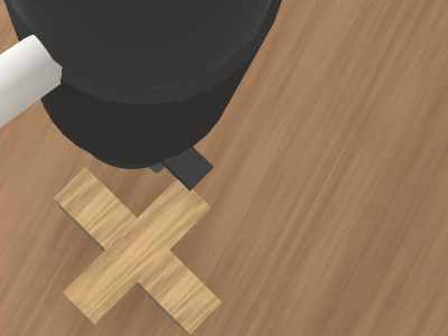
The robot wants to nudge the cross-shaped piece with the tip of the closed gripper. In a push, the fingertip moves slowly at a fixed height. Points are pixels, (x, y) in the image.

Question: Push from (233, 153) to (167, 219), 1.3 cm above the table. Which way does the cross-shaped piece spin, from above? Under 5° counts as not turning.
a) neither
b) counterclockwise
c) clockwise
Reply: a
